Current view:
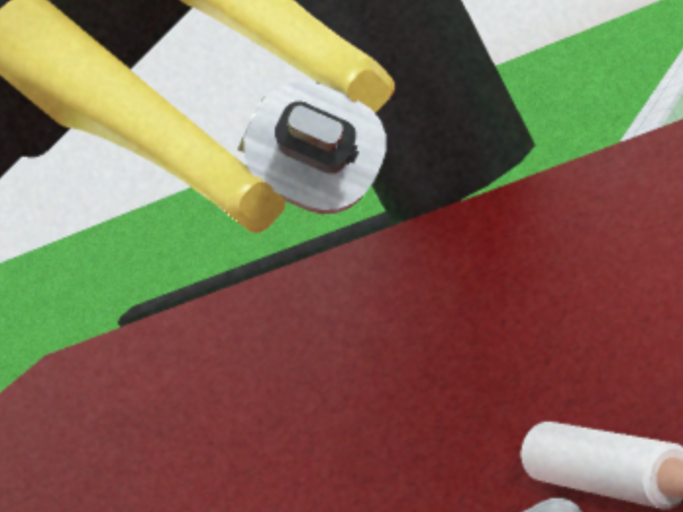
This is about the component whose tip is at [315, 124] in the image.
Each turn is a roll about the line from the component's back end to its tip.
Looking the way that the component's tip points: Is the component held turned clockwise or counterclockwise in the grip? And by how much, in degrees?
17° clockwise
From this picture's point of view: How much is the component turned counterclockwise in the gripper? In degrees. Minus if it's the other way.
17
